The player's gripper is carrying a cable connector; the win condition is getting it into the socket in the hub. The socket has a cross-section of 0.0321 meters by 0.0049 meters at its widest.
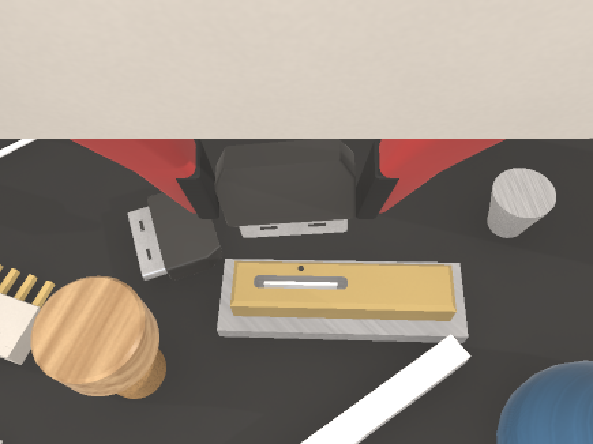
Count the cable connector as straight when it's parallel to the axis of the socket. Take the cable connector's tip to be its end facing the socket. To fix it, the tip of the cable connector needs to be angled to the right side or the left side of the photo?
It needs to be angled to the left side.
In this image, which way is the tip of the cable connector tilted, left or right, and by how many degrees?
Right, 3 degrees
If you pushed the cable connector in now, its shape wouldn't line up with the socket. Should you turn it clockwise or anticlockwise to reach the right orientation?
Turn it clockwise.
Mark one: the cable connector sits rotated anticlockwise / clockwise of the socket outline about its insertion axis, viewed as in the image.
anticlockwise
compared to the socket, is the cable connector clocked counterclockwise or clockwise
counterclockwise
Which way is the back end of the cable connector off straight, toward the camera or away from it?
Away from the camera, by 5°.
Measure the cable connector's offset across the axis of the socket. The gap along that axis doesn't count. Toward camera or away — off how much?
3.8 mm away from the camera.
